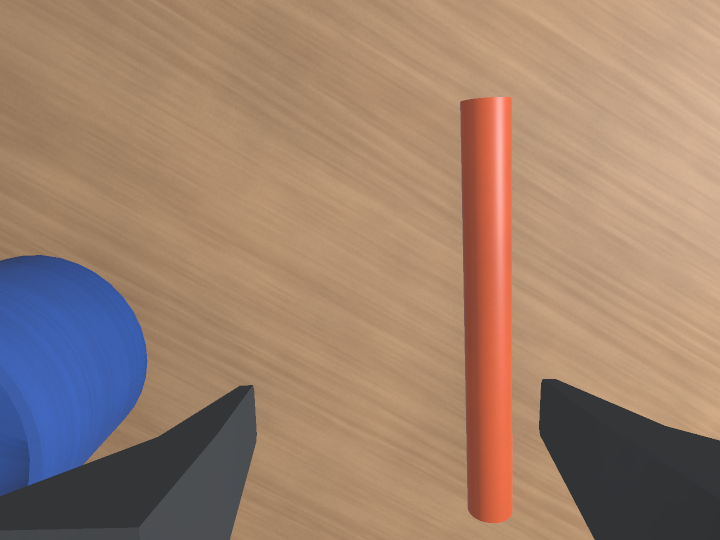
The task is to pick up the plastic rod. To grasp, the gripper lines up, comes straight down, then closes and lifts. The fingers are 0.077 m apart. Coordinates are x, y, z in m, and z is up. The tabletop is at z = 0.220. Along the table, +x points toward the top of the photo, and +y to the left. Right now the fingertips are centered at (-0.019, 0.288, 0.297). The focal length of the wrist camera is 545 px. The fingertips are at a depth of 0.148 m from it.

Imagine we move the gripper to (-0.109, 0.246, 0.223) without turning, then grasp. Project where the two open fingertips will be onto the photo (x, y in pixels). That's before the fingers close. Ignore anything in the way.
(389, 529) and (566, 525)

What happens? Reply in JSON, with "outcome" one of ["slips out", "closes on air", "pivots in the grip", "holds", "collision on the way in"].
{"outcome": "closes on air"}

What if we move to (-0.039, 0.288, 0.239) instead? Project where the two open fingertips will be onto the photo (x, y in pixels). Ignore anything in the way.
(284, 391) and (486, 387)

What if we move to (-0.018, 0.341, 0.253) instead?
(125, 354) and (346, 349)

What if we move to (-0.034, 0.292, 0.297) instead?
(244, 463) and (522, 457)
